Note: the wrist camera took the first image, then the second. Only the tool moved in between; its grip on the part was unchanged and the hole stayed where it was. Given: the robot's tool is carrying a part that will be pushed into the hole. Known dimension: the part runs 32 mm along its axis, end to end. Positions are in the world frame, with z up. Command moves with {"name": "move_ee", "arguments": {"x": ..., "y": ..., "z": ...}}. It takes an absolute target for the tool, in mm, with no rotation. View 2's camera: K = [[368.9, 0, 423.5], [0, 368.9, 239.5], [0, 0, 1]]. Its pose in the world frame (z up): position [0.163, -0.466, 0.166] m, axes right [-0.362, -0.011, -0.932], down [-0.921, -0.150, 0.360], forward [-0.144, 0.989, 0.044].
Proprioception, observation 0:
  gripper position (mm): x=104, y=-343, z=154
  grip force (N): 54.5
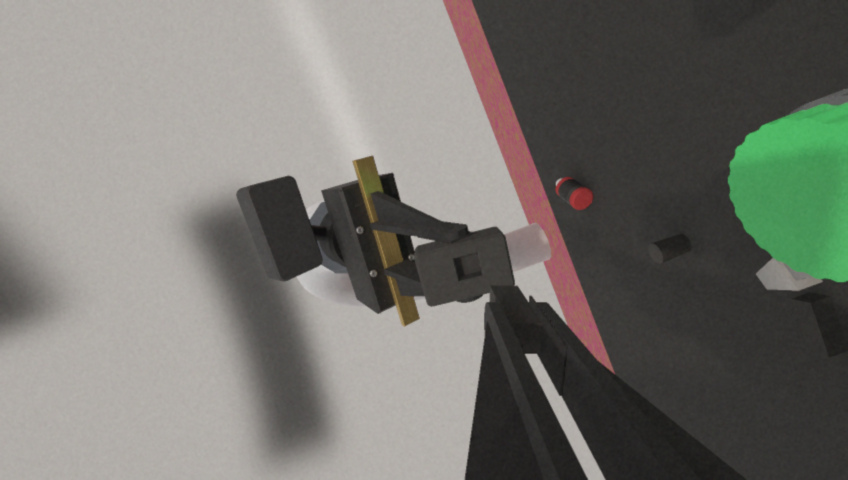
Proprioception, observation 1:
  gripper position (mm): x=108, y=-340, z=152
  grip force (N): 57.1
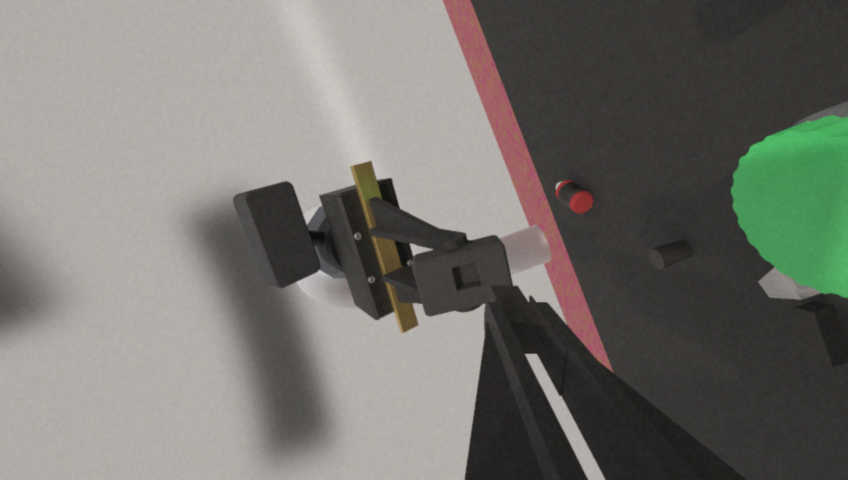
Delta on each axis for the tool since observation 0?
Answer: x=4, y=3, z=-2
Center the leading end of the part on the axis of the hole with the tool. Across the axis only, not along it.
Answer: {"name": "move_ee", "arguments": {"x": 111, "y": -340, "z": 163}}
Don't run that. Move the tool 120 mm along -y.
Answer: {"name": "move_ee", "arguments": {"x": 108, "y": -460, "z": 152}}
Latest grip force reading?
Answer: 57.1 N
